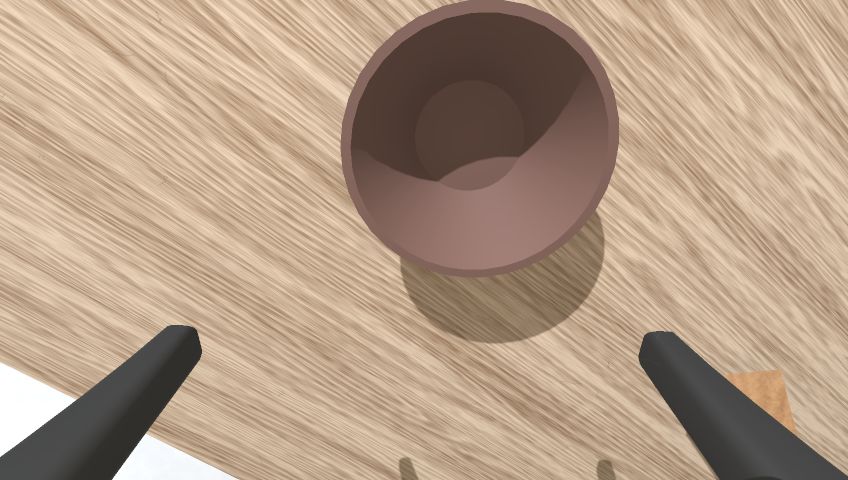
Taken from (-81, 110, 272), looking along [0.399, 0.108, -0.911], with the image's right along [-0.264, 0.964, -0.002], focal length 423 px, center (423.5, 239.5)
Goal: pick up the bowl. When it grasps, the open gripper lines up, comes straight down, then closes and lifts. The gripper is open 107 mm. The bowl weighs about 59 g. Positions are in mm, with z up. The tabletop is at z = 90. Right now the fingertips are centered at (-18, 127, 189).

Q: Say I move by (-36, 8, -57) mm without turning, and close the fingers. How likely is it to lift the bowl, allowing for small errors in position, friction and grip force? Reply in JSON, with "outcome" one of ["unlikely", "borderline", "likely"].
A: {"outcome": "unlikely"}

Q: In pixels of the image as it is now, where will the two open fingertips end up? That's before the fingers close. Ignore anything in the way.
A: (313, 153) and (634, 158)

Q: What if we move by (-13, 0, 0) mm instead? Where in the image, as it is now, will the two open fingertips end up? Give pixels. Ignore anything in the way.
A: (202, 297) and (666, 303)

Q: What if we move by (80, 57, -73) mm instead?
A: (381, 400) and (600, 402)

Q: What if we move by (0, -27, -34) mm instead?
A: (164, 252) and (510, 257)

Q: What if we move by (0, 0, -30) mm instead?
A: (247, 279) and (595, 283)
